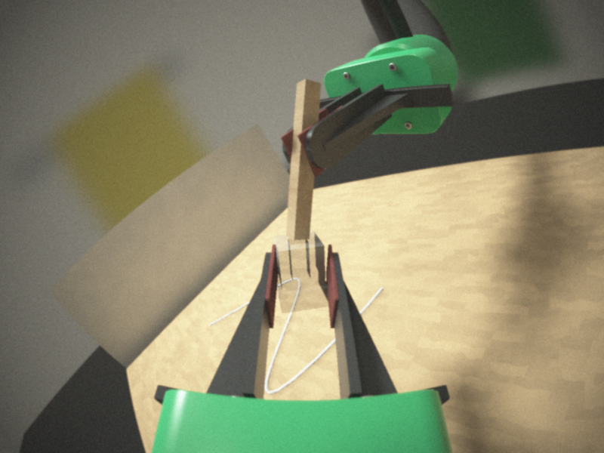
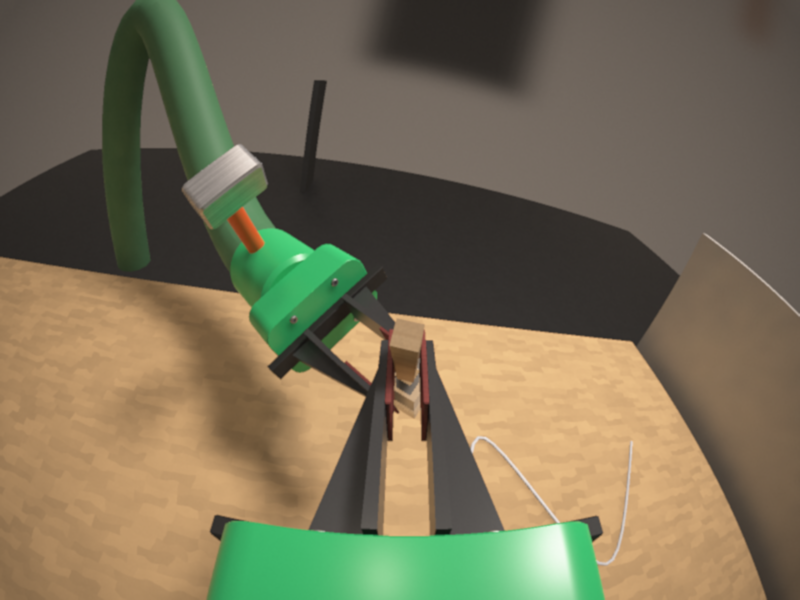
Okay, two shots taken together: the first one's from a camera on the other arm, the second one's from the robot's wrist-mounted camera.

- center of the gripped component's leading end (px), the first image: (297, 237)
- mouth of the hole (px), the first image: (297, 240)
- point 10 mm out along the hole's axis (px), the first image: (296, 220)
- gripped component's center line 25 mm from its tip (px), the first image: (301, 184)
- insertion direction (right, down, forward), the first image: [0.06, 0.95, 0.31]
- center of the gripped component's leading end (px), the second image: (407, 372)
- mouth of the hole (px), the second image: (407, 373)
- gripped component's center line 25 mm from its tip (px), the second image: (407, 364)
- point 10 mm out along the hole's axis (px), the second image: (407, 366)
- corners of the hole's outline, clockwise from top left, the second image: (404, 362), (419, 371), (410, 385), (395, 376)
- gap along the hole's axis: 0.0014 m
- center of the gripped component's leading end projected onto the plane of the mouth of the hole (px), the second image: (407, 373)
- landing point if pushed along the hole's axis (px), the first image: (297, 240)

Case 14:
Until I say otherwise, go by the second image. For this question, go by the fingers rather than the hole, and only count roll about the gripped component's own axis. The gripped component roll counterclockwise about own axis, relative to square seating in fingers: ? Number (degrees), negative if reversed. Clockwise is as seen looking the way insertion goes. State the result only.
-13

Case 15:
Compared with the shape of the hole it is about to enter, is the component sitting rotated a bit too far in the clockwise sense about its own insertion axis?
No

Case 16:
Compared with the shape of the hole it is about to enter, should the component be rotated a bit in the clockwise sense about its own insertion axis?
Yes

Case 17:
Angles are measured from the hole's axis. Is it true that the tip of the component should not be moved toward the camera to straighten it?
No

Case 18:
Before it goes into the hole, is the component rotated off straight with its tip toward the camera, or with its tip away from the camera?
It's rotated with its tip away from the camera.

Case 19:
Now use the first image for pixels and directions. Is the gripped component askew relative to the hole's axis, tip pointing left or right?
left
